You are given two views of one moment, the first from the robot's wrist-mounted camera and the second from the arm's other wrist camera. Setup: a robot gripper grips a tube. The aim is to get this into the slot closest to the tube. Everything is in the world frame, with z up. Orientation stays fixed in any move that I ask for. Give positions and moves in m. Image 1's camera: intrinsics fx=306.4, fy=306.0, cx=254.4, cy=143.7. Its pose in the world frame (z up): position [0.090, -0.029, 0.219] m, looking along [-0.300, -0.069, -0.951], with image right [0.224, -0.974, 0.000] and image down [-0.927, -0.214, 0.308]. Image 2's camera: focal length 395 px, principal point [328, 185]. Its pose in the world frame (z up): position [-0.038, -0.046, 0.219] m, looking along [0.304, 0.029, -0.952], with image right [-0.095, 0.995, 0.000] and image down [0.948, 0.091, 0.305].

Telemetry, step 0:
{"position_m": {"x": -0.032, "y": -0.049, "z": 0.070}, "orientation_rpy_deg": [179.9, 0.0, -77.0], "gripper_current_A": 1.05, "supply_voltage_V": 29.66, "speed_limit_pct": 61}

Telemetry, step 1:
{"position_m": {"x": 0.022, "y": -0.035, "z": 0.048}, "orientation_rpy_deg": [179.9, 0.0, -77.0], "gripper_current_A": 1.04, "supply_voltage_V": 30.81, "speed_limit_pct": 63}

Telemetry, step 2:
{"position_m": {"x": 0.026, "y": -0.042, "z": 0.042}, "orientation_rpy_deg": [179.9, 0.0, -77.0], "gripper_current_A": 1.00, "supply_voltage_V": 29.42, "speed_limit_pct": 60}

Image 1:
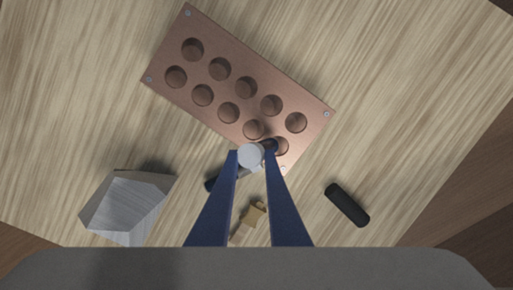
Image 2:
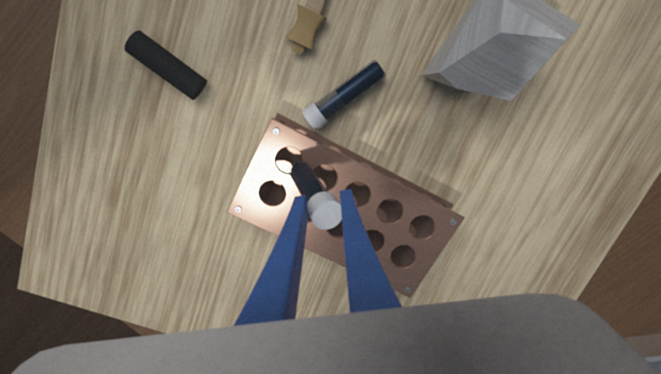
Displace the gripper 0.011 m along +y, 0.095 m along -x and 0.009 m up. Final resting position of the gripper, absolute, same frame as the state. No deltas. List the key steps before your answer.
Now at {"x": 0.026, "y": -0.042, "z": 0.042}
Move by {"x": -0.095, "y": 0.011, "z": 0.009}
x: 0.026 - 0.095 = -0.069
y: -0.042 + 0.011 = -0.031
z: 0.042 + 0.009 = 0.051
Answer: {"x": -0.069, "y": -0.031, "z": 0.051}
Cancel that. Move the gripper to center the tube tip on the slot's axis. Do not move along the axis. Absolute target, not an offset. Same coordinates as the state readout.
{"x": 0.024, "y": -0.049, "z": 0.042}
